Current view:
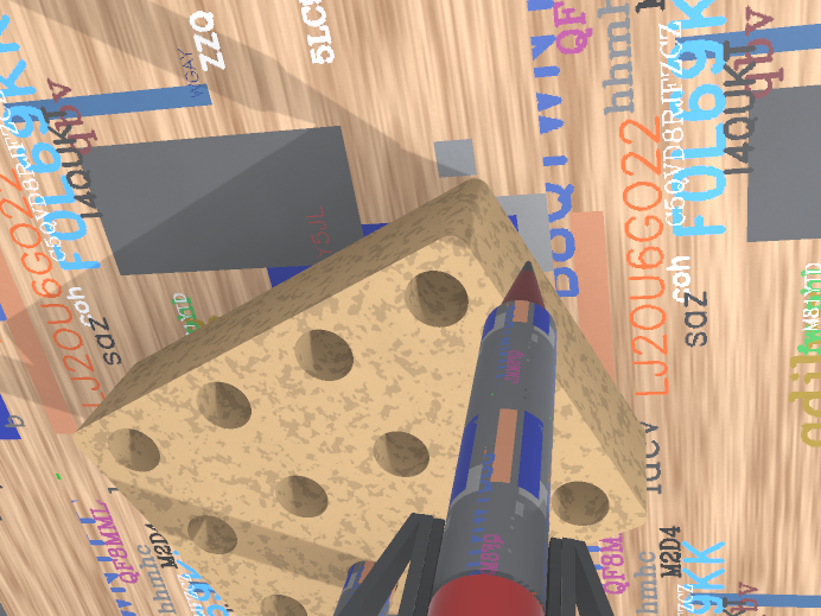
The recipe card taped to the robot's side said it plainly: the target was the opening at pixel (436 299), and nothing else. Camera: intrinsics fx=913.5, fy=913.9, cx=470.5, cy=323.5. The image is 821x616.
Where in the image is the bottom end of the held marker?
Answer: (528,263)
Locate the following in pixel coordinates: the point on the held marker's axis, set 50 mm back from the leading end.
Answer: (517,358)
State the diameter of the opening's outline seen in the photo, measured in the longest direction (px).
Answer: 65 px
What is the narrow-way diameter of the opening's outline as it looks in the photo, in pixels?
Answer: 55 px
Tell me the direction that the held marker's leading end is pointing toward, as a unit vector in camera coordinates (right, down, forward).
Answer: [0.10, -0.47, 0.88]
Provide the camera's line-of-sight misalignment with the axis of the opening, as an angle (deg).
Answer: 31 deg
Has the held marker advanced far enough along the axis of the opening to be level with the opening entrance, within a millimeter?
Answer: Yes
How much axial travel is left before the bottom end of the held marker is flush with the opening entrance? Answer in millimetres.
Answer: 0 mm
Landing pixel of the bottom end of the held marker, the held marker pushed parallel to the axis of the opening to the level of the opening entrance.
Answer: (528,263)
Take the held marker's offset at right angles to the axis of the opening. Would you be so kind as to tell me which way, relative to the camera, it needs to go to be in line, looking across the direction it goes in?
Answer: Away from the camera
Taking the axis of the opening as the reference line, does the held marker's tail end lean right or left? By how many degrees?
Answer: Right, 2 deg
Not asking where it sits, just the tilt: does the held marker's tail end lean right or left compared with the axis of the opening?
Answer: Right
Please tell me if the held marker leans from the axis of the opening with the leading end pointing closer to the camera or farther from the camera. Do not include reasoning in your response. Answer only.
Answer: Farther
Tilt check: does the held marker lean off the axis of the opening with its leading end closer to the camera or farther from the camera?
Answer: Farther
